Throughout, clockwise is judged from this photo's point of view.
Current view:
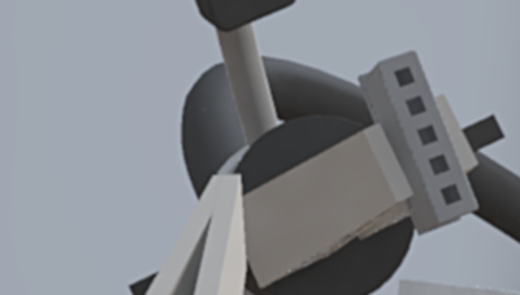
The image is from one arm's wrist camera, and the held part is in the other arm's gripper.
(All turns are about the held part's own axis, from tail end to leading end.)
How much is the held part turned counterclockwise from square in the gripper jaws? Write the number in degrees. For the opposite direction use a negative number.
-5
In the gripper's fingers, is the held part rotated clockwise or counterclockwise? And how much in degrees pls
5 deg clockwise
